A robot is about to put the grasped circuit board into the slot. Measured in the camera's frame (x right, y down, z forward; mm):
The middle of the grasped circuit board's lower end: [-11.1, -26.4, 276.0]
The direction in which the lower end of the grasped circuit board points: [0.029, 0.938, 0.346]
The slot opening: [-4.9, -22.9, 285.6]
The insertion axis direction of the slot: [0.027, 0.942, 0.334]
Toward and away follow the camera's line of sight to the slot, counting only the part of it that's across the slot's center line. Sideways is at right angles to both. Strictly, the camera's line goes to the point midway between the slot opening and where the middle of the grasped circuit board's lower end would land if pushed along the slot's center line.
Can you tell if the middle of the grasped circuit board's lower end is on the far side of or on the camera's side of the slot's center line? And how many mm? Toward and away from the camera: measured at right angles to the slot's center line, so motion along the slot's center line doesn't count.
camera's side, 7.7 mm
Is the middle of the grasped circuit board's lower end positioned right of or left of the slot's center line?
left
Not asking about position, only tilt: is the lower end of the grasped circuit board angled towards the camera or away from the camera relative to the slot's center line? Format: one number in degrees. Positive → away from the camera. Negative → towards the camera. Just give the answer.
1
